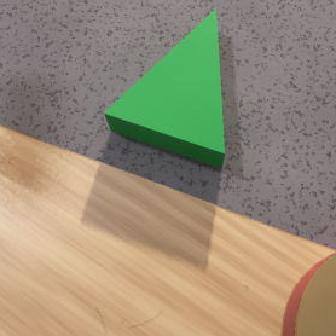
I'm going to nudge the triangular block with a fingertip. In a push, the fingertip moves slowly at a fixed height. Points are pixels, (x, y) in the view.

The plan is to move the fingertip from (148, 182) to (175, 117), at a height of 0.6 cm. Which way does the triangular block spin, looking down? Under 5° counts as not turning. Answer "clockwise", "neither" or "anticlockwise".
neither
